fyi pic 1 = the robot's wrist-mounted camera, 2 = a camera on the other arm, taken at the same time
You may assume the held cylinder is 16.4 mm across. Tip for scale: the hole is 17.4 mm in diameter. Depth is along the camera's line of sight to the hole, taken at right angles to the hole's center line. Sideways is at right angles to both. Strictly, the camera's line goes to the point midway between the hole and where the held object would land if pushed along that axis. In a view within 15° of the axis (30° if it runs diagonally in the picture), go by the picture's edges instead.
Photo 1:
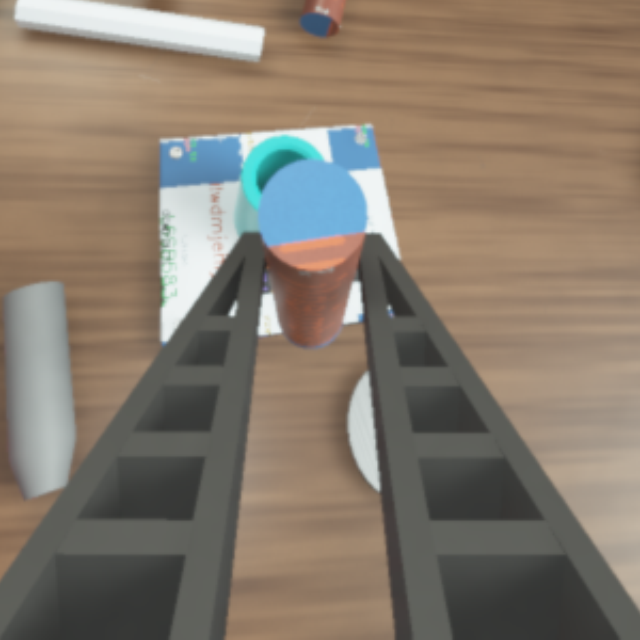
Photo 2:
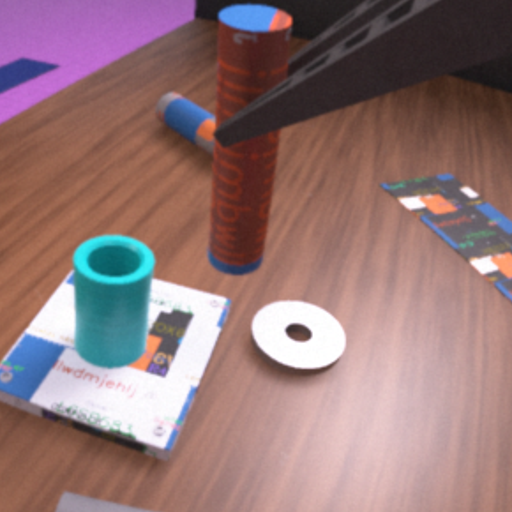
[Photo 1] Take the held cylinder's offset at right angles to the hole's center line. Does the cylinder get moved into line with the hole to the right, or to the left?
left
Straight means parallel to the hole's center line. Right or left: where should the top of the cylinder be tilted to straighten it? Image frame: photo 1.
right
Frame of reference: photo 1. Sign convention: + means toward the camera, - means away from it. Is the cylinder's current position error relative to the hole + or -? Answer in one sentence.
The error is +.
